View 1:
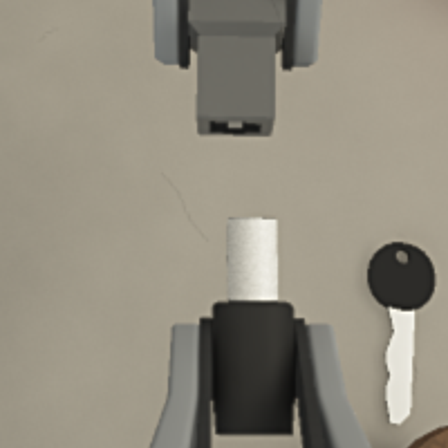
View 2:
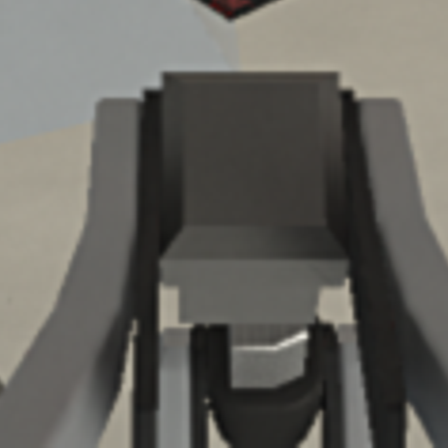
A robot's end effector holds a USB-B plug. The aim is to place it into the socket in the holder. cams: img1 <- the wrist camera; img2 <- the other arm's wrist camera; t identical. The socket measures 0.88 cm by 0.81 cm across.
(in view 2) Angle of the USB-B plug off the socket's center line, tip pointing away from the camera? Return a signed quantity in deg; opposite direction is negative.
+1.7

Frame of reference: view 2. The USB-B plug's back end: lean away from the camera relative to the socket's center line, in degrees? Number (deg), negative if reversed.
-1.7

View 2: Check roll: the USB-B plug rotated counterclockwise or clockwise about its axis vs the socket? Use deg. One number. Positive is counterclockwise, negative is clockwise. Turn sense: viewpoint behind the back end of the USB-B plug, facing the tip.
-0.4

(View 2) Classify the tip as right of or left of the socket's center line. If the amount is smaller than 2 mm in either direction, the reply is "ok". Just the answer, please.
Right

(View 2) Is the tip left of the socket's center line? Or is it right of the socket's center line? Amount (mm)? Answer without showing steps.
Right, 3 mm
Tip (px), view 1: (251, 221)
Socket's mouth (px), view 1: (235, 128)
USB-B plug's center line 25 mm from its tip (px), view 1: (253, 399)
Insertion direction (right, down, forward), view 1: [0.02, -0.94, 0.35]
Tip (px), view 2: (267, 305)
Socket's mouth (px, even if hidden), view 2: (245, 253)
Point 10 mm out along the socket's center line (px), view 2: (242, 288)
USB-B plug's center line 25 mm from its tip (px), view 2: (263, 387)
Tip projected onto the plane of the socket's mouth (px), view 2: (273, 256)
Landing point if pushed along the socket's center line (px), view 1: (251, 128)

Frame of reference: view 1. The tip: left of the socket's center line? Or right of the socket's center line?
Right

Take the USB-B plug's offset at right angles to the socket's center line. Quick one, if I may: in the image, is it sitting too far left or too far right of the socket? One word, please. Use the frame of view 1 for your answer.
right
